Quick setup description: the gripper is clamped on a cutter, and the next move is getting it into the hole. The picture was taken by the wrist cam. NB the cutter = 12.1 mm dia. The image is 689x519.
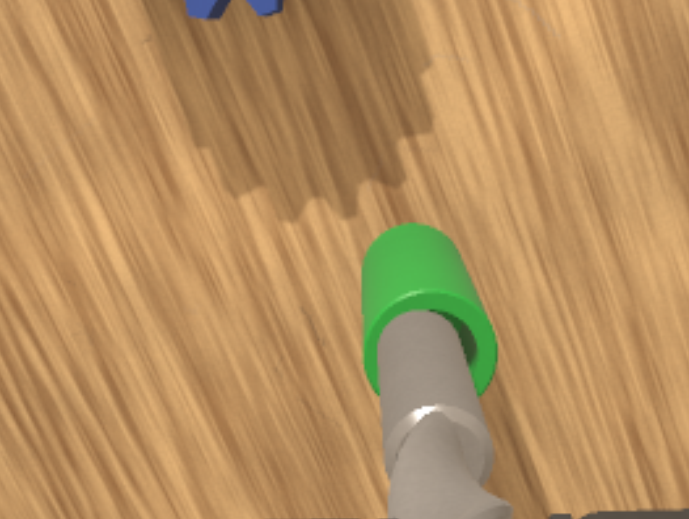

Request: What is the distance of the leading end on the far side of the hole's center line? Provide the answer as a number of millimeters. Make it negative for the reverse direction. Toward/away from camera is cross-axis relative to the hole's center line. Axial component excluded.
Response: -2
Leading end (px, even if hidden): [418, 348]
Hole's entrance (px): [430, 356]
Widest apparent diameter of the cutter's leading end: 67 px
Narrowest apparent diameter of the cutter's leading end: 63 px
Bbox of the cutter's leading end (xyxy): [385, 316, 451, 380]
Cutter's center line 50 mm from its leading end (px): [443, 482]
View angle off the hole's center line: 16°
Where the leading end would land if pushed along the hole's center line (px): [417, 345]
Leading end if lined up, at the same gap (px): [431, 359]
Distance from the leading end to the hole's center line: 2 mm
